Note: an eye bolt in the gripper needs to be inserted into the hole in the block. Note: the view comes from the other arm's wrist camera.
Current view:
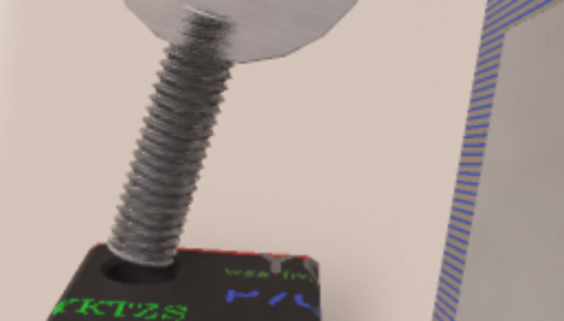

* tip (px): (139, 253)
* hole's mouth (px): (141, 269)
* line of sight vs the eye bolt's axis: 70 degrees
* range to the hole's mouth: 13.6 cm
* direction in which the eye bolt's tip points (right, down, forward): [-0.28, 0.91, 0.30]
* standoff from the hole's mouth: 1.6 mm
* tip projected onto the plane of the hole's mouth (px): (139, 263)
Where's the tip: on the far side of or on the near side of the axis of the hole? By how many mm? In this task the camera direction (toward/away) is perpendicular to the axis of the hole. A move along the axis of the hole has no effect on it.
far side, 2.0 mm
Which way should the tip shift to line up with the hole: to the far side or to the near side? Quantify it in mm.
near side, 2.0 mm
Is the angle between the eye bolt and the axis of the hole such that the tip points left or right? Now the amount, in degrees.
left, 15 degrees
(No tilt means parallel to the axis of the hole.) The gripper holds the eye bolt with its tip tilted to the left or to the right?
The tip is tilted to the left.
